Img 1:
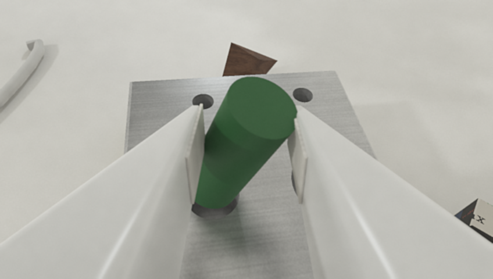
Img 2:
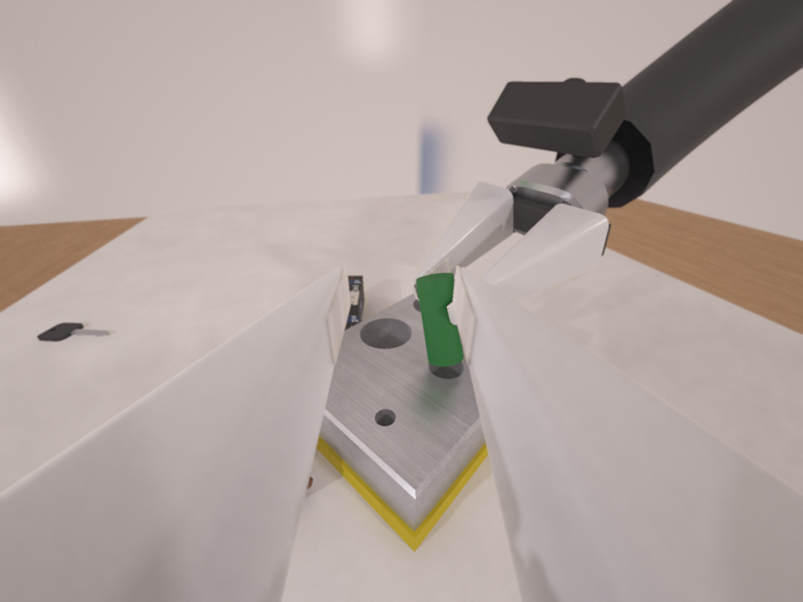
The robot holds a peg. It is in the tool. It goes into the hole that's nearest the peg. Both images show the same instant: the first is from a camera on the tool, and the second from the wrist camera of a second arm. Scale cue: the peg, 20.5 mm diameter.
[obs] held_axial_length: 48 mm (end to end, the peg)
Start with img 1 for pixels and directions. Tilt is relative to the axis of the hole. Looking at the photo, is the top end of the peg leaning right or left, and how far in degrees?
Right, 17°
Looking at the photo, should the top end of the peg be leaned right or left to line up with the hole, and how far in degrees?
Left, 17°
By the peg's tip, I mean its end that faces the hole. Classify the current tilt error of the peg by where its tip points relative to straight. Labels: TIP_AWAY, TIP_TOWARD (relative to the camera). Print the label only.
TIP_AWAY
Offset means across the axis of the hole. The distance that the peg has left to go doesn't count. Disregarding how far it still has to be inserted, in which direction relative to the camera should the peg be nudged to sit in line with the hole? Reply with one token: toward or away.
toward
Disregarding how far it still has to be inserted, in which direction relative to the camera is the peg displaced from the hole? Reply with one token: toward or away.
away
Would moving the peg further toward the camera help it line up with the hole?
Yes
